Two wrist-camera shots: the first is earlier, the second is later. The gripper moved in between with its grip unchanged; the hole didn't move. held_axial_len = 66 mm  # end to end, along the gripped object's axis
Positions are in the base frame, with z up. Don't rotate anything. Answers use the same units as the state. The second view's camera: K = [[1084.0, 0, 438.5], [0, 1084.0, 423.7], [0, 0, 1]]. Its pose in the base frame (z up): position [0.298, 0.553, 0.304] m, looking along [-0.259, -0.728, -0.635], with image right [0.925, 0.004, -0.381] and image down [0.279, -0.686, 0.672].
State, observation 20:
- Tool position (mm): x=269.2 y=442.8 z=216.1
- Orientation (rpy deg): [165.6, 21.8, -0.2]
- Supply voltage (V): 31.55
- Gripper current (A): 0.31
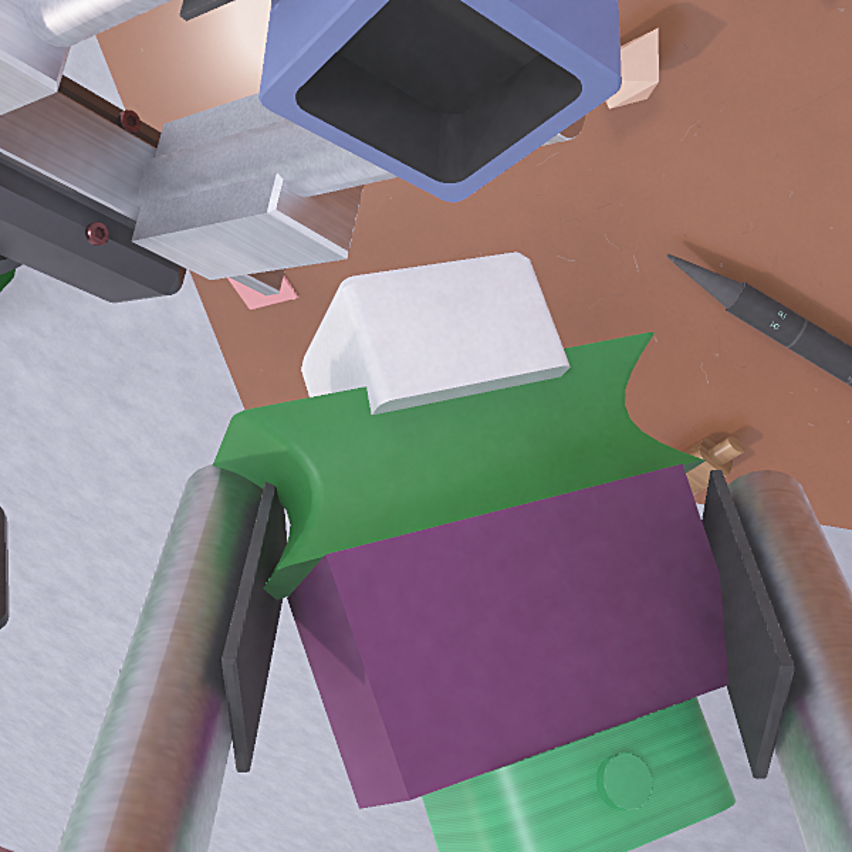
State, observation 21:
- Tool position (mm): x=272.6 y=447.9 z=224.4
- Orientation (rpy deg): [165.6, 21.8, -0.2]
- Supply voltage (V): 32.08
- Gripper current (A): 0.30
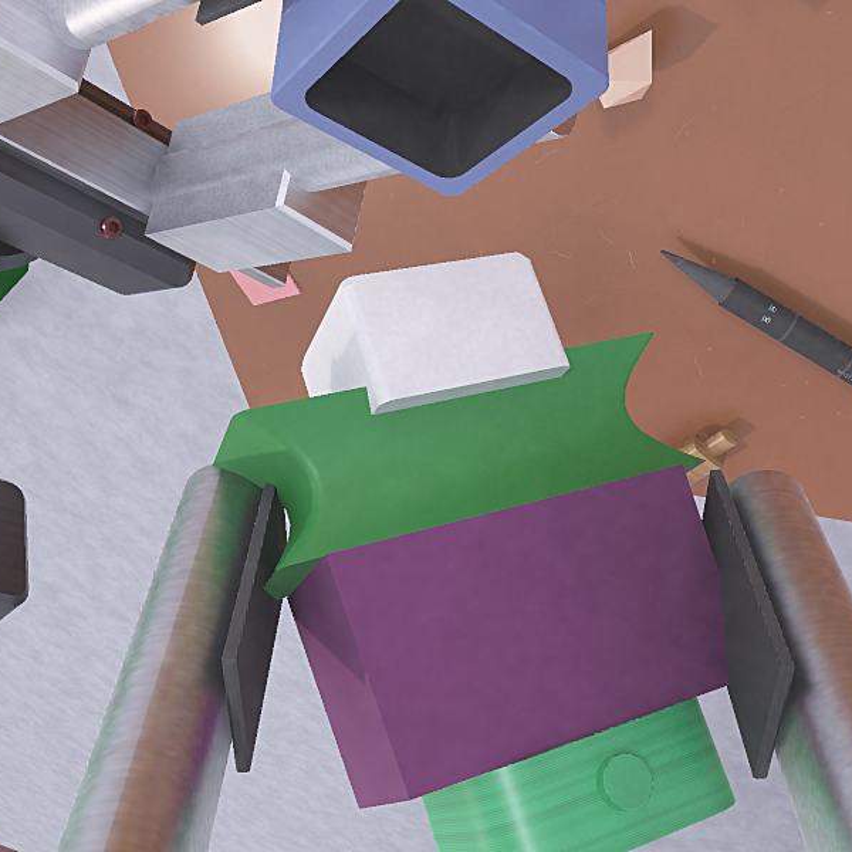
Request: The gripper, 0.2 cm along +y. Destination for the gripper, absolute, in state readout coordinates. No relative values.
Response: x=272.6 y=449.9 z=224.4

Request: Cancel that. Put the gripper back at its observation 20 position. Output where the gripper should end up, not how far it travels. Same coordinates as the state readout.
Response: x=269.2 y=442.8 z=216.1

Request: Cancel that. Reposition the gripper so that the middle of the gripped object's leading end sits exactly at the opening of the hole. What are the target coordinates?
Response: x=264.3 y=460.0 z=195.0
